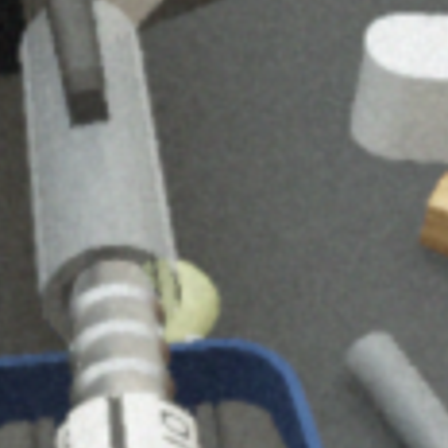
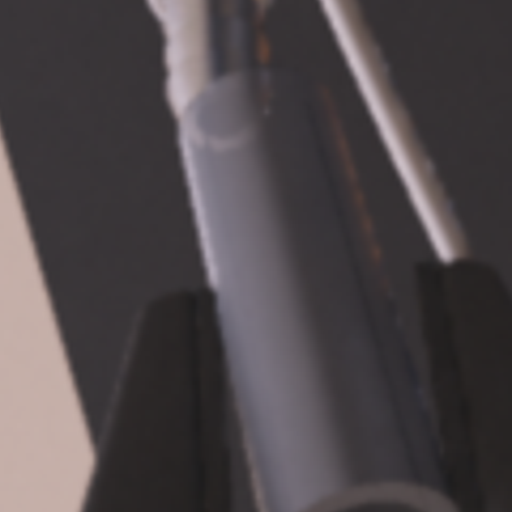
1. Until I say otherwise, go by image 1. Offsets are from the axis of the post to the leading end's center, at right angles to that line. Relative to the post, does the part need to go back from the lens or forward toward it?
Forward toward the lens, 3.2 mm.

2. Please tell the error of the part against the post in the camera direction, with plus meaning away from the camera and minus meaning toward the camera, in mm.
+3.2 mm

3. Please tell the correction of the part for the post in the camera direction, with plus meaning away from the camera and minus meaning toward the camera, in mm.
-3.2 mm

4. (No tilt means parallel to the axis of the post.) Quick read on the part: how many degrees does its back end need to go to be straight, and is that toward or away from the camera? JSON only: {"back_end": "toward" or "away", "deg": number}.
{"back_end": "toward", "deg": 6}
